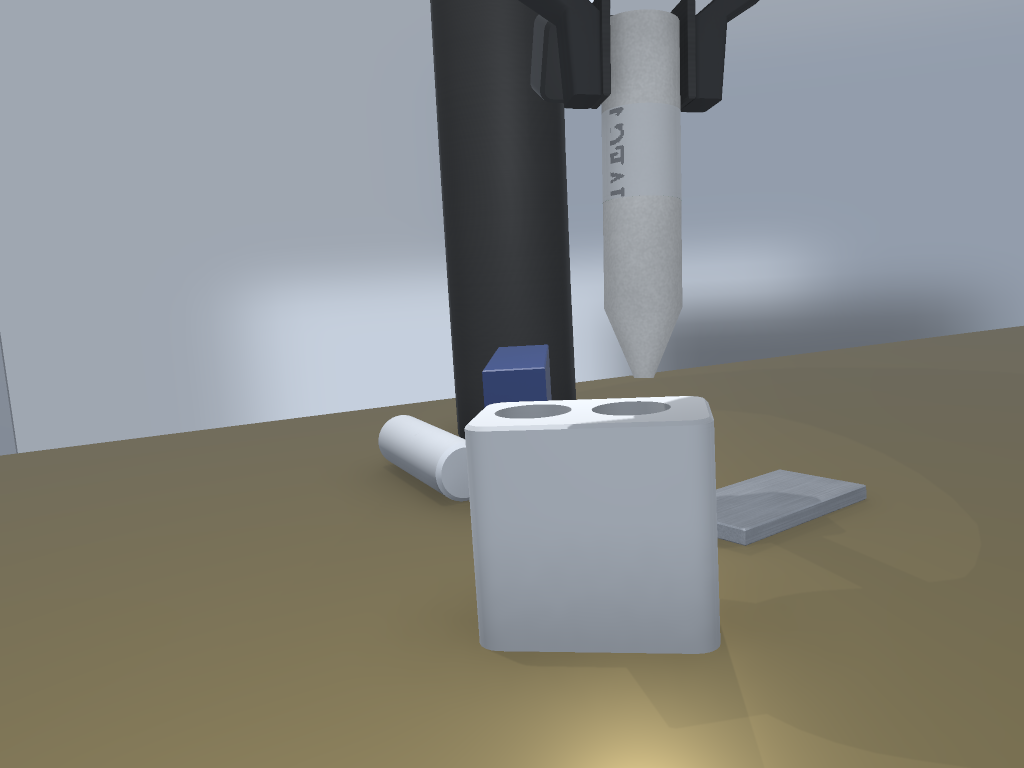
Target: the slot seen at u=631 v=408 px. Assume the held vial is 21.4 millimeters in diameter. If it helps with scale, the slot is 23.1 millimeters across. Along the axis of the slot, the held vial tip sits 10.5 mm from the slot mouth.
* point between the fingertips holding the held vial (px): (642, 103)
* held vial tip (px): (643, 377)
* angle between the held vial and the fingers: 0°

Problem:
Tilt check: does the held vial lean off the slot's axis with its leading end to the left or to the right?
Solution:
left

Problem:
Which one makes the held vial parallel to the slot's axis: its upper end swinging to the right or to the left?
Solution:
left
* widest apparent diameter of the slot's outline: 79 px
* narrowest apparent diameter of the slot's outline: 14 px
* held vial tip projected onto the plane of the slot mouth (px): (645, 415)

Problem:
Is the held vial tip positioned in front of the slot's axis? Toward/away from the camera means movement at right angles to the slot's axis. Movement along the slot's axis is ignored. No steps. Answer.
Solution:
yes

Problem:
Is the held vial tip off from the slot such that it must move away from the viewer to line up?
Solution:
yes

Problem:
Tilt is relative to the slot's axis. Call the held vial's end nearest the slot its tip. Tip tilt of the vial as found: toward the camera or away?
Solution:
As found, the tip is tilted 7° toward the camera.
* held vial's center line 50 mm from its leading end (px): (641, 196)
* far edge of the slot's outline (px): (631, 401)
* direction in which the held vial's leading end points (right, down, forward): [0.02, 1.00, 0.03]
